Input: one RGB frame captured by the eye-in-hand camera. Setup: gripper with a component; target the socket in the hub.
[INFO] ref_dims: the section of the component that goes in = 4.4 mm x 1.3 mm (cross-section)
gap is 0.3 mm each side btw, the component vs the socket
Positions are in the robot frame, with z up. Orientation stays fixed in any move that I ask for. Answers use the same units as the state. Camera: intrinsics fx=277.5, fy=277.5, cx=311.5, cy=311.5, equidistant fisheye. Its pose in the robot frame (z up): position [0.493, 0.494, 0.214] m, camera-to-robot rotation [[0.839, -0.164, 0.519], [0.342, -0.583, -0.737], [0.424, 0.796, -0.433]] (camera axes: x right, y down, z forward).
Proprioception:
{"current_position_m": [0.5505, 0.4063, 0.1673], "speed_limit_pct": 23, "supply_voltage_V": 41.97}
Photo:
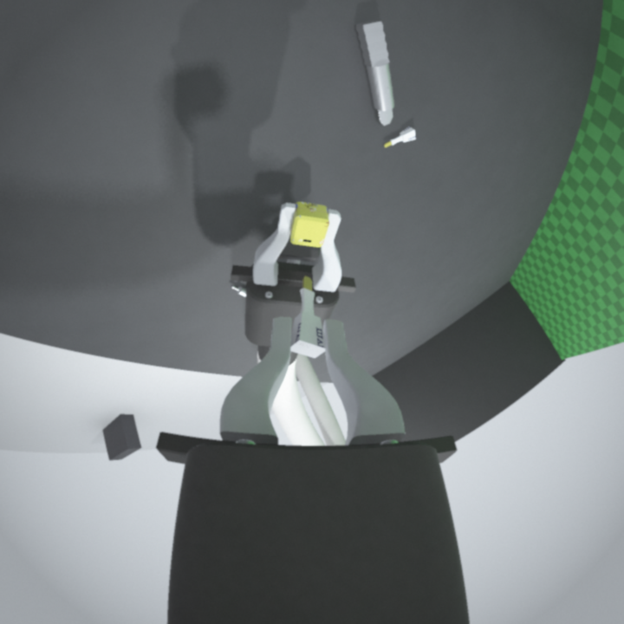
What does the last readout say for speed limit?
23%

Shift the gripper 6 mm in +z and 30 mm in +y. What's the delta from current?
[0.0000, 0.0300, 0.0060]

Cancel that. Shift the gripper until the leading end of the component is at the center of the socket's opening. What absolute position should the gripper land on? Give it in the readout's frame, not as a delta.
[0.5644, 0.4046, 0.1399]
